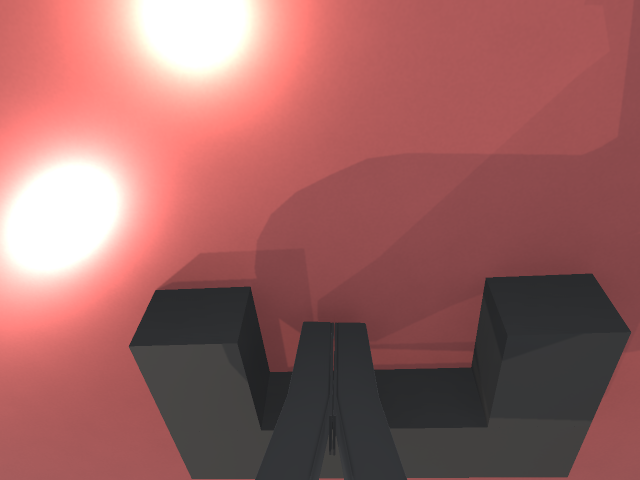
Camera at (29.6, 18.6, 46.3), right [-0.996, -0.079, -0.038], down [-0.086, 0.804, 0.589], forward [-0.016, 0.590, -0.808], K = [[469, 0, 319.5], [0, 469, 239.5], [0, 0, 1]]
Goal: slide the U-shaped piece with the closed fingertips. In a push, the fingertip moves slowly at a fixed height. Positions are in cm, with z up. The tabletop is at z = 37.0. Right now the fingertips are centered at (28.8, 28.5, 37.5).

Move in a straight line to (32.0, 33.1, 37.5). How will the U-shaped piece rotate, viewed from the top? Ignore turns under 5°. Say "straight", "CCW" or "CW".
CCW

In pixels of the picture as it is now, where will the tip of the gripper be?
(225, 427)
